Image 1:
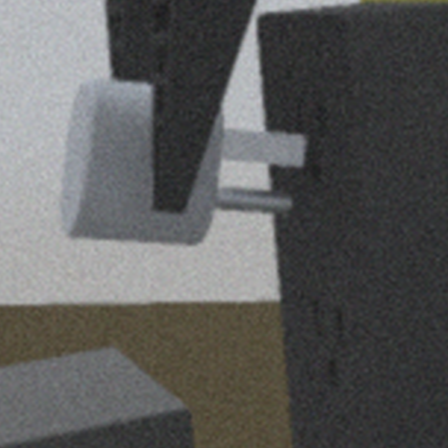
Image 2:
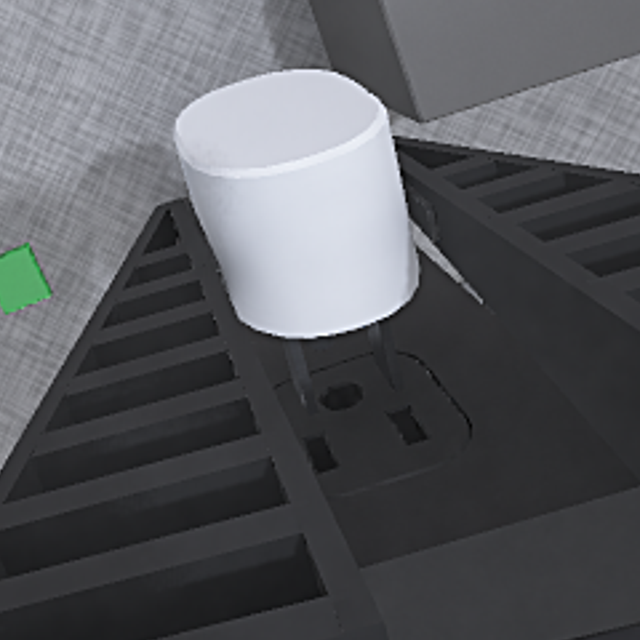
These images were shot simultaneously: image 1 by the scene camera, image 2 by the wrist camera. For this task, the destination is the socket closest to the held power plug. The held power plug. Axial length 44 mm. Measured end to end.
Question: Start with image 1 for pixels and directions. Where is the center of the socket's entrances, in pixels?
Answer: (311, 139)
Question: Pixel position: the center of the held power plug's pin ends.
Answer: (293, 175)
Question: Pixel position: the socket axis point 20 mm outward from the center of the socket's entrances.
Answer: (219, 153)
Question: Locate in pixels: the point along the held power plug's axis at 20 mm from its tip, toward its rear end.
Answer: (198, 167)
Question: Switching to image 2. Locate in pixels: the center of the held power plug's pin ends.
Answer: (334, 366)
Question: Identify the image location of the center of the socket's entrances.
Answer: (352, 417)
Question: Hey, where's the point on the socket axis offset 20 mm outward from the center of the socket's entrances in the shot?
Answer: (301, 295)
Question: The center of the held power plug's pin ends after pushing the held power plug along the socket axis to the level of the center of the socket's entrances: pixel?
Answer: (345, 390)
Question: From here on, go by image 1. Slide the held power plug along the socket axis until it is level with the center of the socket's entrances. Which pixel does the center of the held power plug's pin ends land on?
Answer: (312, 172)
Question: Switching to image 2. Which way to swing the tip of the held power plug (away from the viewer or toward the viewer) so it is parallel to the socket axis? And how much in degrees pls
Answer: 12 deg toward
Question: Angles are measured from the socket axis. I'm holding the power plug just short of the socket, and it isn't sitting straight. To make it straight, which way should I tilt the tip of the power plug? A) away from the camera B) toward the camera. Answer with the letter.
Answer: B
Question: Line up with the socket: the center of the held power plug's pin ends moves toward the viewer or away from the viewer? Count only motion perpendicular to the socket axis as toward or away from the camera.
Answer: Toward
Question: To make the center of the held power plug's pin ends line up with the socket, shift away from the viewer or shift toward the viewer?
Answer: Toward
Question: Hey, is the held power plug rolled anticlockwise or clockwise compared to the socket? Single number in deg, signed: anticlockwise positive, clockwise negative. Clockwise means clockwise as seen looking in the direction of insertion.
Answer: 3
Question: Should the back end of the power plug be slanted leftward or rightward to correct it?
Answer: It should be slanted leftward.
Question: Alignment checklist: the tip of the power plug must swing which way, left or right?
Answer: right
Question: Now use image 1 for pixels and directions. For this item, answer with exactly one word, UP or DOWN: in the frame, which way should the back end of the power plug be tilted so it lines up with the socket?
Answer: DOWN
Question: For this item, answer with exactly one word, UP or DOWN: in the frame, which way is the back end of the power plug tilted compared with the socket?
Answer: UP
